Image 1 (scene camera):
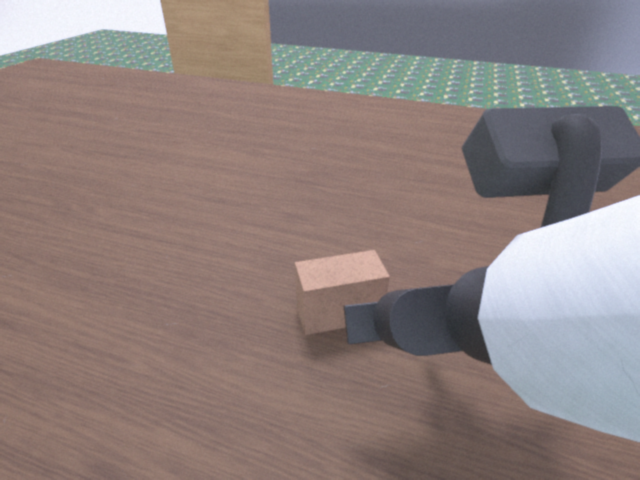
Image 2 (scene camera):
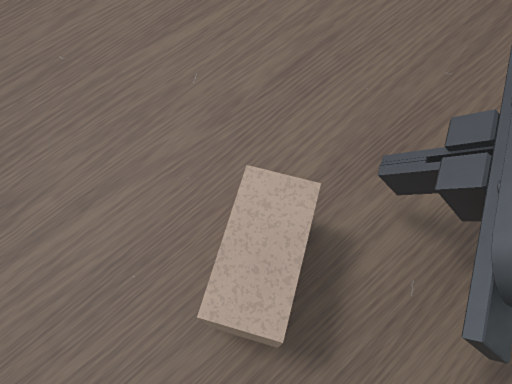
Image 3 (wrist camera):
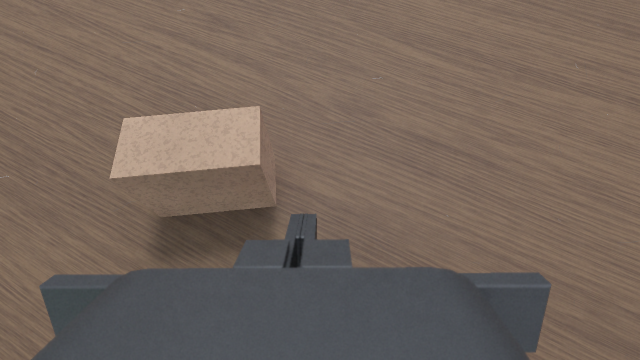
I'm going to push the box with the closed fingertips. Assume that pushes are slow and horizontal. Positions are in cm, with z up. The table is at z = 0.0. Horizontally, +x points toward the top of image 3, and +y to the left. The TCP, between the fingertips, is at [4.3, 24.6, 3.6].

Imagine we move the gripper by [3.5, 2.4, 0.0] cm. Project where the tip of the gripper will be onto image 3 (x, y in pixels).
[253, 159]

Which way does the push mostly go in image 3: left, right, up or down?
up

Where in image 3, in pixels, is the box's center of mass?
[206, 165]

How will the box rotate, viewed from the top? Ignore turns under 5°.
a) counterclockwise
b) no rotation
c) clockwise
a

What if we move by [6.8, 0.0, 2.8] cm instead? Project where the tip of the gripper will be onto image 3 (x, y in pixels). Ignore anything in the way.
[303, 58]

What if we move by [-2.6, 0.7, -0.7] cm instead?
[286, 299]

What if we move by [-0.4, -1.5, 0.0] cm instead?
[341, 240]

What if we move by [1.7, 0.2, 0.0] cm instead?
[300, 193]

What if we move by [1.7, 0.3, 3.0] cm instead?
[291, 158]
